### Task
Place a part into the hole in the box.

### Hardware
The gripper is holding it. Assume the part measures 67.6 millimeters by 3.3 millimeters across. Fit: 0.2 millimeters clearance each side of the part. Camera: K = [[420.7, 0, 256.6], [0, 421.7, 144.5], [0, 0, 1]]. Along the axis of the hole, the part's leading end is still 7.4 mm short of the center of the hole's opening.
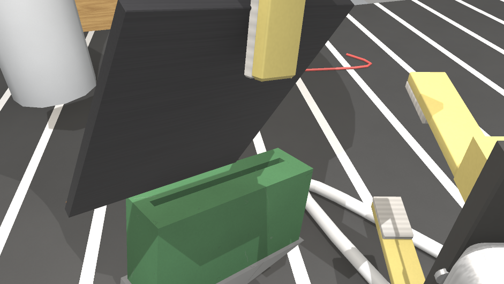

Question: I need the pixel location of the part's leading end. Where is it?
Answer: [161, 182]
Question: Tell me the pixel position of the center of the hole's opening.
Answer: [225, 178]
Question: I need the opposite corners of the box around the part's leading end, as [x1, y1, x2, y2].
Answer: [64, 156, 235, 218]
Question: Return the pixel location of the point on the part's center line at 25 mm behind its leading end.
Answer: [183, 144]
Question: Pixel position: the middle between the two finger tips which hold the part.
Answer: [243, 68]
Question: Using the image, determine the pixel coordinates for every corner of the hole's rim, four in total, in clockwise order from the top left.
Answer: [149, 201], [279, 157], [285, 161], [154, 206]
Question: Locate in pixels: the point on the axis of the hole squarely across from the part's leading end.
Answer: [226, 163]
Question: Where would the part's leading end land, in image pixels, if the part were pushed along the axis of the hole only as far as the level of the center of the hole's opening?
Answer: [161, 199]
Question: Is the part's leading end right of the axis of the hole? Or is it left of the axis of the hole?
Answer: Left
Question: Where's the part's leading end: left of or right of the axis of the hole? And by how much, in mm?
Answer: Left, 24.2 mm
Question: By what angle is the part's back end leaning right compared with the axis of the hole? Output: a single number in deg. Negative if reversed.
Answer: +17
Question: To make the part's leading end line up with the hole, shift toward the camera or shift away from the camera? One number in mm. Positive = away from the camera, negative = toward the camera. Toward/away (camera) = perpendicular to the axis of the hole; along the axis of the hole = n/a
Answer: +17.2
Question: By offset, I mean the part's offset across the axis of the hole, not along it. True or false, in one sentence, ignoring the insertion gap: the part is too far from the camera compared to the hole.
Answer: False, it is not too far from the camera.
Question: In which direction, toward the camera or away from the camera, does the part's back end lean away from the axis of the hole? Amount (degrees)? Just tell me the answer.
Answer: Toward, 26°
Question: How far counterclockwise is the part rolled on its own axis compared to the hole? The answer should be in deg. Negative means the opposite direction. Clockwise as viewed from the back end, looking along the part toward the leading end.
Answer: 0
